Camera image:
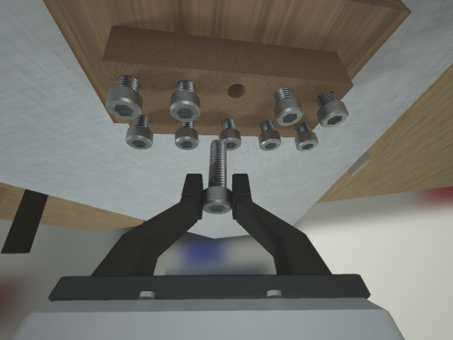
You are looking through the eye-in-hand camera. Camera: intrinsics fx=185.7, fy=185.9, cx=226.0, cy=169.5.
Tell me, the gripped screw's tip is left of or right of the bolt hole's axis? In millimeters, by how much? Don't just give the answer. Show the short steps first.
Tip at (218, 144), bolt hole at (236, 91)
Gap along the axis ≈ 23.7 mm
Pushed straight in, it lands at (216, 114)
Its miss has a component of 22.8 px left
Scale that way ≈ 1.59 px/mm
Offset = 22.8 / 1.59 = 14.3 mm
Answer: 14.3 mm left

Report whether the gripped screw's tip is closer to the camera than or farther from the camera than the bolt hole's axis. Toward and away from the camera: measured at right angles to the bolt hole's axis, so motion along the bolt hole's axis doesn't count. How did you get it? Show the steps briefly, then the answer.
Tip at (218, 144), bolt hole at (236, 91)
Gap along the axis ≈ 23.7 mm
Pushed straight in, it lands at (216, 114)
Its miss has a component of 20.6 px farther from the camera
Scale that way ≈ 1.18 px/mm
Offset = 20.6 / 1.18 = 17.5 mm
Answer: farther

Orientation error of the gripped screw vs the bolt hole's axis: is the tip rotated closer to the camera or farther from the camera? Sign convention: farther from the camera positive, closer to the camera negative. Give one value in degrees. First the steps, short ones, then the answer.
Tip at (218, 144)
30 mm back along its center line: (217, 185)
If it were straight, that would be at (222, 190)
The difference has a component of 3.9 px closer to the camera
At about 0.64 px/mm, that's 3.9 / 0.64 = 6.1 mm
Its tail end leans asin(6.1 / 30) = 12° that way, so its tip points farther from the camera
Answer: 12

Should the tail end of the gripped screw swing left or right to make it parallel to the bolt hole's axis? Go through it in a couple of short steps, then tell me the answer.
Tip at (218, 144)
30 mm back along its center line: (217, 185)
If it were straight, that would be at (222, 190)
The difference has a component of 3.4 px left
At about 1.85 px/mm, that's 3.4 / 1.85 = 1.8 mm
Its tail end leans asin(1.8 / 30) = 3° that way, so its tip points right
Answer: right
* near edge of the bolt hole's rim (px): (236, 83)
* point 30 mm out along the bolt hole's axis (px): (242, 133)
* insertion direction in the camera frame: [-0.09, -0.90, 0.42]
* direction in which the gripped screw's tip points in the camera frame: [-0.01, -0.81, 0.59]
